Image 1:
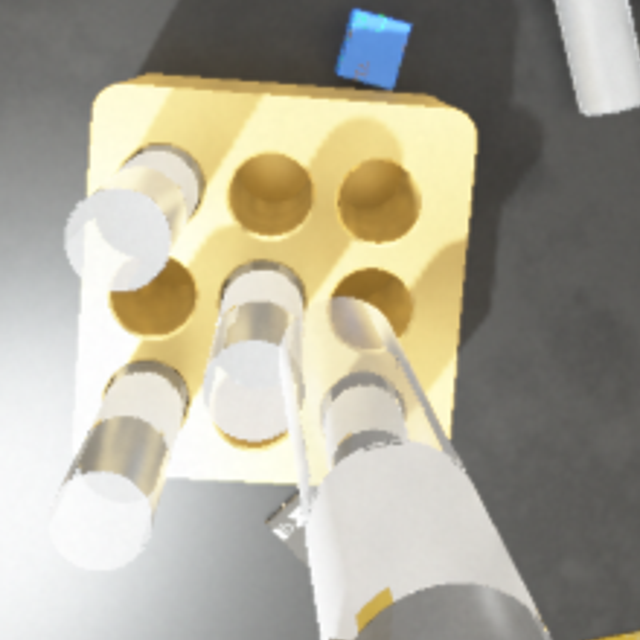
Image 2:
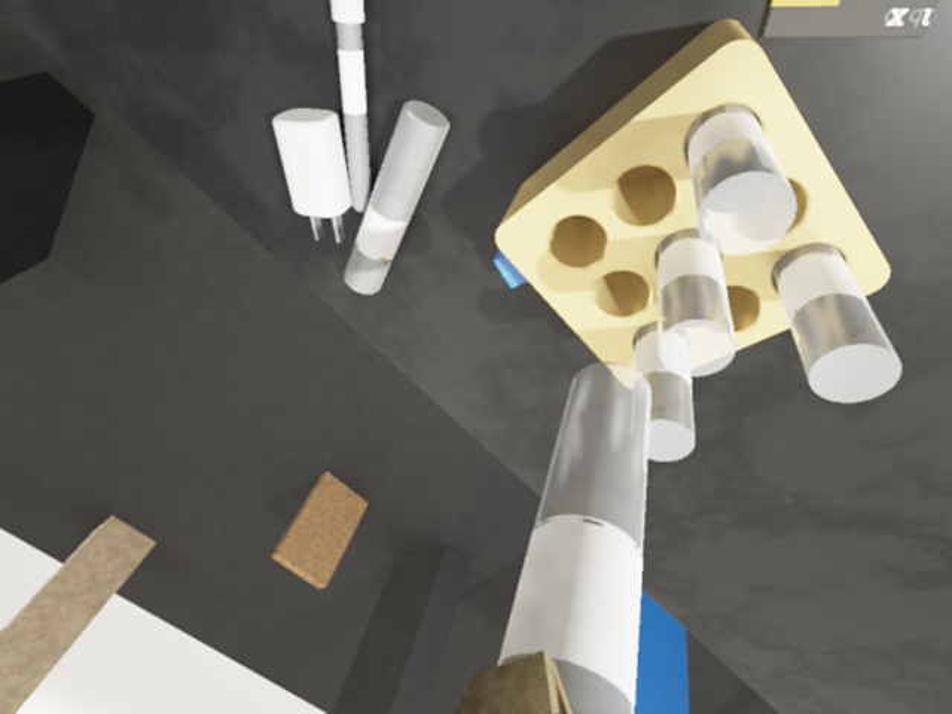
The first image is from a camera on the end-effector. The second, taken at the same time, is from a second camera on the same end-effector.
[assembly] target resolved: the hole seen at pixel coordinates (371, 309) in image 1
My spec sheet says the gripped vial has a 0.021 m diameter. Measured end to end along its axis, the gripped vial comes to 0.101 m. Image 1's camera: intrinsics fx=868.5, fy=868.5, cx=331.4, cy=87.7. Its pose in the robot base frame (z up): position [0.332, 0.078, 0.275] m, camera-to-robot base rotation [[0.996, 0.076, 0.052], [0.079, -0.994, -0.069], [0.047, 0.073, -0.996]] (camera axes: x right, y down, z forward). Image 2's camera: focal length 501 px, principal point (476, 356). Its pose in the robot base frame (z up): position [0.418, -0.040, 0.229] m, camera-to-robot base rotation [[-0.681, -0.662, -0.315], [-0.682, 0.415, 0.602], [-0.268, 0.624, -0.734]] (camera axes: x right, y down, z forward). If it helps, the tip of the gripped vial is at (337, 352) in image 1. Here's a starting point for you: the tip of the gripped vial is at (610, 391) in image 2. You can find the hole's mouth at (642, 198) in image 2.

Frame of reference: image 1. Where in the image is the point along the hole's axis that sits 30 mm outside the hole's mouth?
(383, 351)

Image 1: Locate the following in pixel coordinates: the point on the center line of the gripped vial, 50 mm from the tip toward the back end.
(392, 520)

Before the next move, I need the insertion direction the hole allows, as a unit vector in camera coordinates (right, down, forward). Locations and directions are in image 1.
[-0.05, -0.07, 1.00]

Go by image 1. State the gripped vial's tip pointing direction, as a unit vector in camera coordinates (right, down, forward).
[-0.12, -0.10, 0.99]

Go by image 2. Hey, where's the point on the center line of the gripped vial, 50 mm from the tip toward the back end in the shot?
(585, 548)

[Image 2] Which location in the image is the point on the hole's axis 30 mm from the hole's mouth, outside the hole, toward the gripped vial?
(640, 235)

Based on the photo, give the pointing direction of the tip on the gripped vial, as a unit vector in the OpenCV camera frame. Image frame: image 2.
[0.30, -0.56, 0.77]

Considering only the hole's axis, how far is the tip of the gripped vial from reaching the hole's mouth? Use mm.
78.2 mm

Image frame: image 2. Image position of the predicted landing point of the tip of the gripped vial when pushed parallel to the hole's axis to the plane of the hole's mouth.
(624, 254)

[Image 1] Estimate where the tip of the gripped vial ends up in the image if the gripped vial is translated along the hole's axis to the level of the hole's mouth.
(322, 242)

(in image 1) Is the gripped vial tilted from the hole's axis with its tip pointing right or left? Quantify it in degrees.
left, 4 degrees

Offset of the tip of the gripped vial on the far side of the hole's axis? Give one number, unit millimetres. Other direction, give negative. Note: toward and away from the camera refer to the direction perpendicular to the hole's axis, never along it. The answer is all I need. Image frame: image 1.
-21.0

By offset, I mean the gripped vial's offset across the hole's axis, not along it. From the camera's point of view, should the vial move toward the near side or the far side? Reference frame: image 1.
Toward the far side.

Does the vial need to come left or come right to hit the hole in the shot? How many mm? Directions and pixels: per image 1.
Right, 9.0 mm

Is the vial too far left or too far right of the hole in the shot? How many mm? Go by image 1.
Left, 9.0 mm

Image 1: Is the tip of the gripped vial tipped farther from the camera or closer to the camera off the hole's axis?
closer

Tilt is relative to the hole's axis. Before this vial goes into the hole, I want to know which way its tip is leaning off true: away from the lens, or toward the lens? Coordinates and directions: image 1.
Toward the lens
